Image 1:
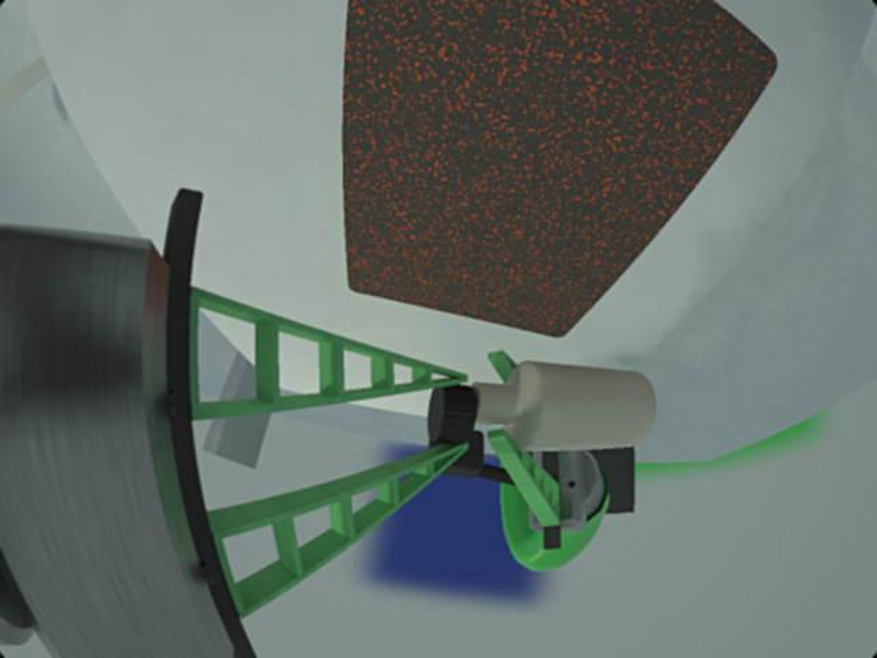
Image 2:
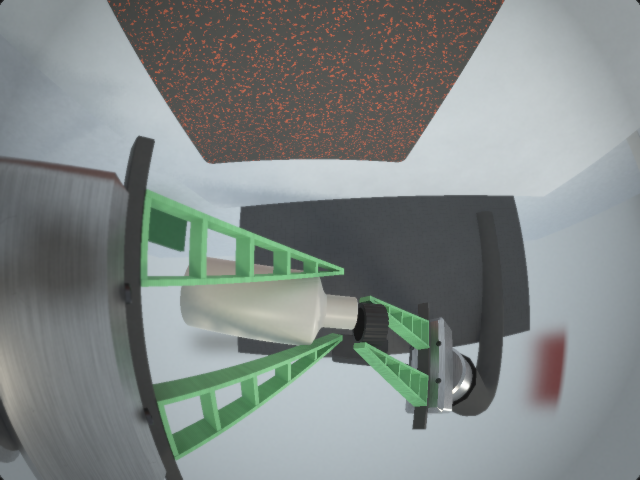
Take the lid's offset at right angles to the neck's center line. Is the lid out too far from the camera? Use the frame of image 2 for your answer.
Yes
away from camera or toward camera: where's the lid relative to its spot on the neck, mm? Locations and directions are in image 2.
away from camera, 2 mm
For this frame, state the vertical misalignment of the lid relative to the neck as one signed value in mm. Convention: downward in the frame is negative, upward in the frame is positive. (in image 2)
-6 mm
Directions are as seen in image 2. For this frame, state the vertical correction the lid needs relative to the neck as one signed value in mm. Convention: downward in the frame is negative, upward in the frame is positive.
+6 mm
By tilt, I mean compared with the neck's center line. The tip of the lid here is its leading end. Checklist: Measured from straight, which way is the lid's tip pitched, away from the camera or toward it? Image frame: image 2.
The tip is pitched 4° toward the camera.
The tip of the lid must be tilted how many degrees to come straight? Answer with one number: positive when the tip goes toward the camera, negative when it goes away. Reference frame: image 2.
-4°
